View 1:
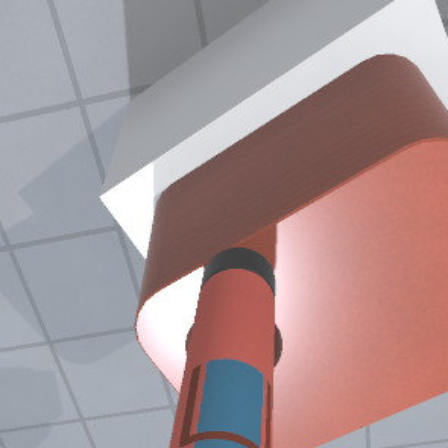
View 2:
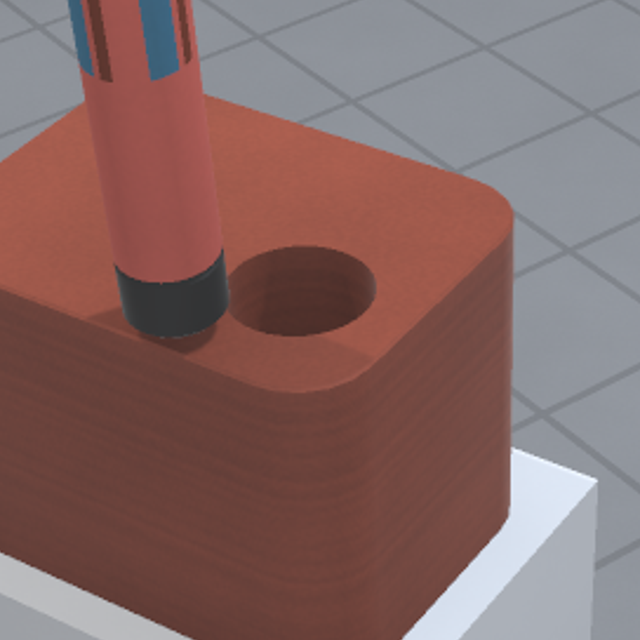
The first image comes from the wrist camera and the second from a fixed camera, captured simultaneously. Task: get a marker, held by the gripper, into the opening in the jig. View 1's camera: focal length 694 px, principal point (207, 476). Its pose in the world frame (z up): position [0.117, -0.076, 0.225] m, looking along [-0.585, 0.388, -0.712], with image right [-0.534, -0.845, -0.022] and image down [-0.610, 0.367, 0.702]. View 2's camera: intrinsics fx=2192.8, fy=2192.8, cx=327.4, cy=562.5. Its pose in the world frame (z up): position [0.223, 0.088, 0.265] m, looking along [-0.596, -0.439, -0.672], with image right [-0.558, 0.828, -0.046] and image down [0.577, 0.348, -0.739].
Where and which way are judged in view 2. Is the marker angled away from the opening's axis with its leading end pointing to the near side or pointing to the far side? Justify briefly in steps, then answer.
If it were straight, the marker would be seen about 55° from end-on
It's seen about 51° from end-on
Its rear end leans 55 - 51 = 4° to the near side, so its leading end points to the far side
So: far side
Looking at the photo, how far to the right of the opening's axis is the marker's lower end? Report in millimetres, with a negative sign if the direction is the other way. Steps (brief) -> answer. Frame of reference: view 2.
Leading end at (176, 308), opening at (299, 290)
Gap along the axis ≈ 2.0 mm
Pushed straight in, it lands at (178, 322)
Its miss has a component of 123.2 px left
Scale that way ≈ 8.59 px/mm
Offset = 123.2 / 8.59 = 14.3 mm
So: -14.3
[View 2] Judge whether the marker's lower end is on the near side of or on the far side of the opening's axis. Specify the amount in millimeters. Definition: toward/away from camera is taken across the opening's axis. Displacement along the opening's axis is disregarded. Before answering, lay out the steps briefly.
View 2: leading end at (176, 308), opening at (299, 290)
View 1: leading end at (238, 280), opening at (233, 347)
Let g be the gap along the axis, d the offset away from view 2's camera, and s the offset to the right in view 2
s ≈ -14.3 mm
In view 2 it looks -1.2 mm out along the axis: 0.82 g + 0.58 d + 0.02 s = -1.2
In view 1 it looks 1.0 mm across the axis (right is positive): 0.93 d - 0.36 s = 1.0
Solving: g = 2.0 mm, d = -4.5 mm
So: near side, 4.5 mm
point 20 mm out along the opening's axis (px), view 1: (234, 415)
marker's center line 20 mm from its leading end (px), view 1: (232, 341)
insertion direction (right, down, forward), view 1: [0.02, -0.70, 0.71]
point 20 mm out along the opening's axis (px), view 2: (289, 142)
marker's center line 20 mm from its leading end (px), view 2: (155, 166)
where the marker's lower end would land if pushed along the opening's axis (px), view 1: (238, 274)
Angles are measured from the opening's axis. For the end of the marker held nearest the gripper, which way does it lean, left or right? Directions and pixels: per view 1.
left
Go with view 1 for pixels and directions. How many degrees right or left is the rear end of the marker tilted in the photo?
3° left.
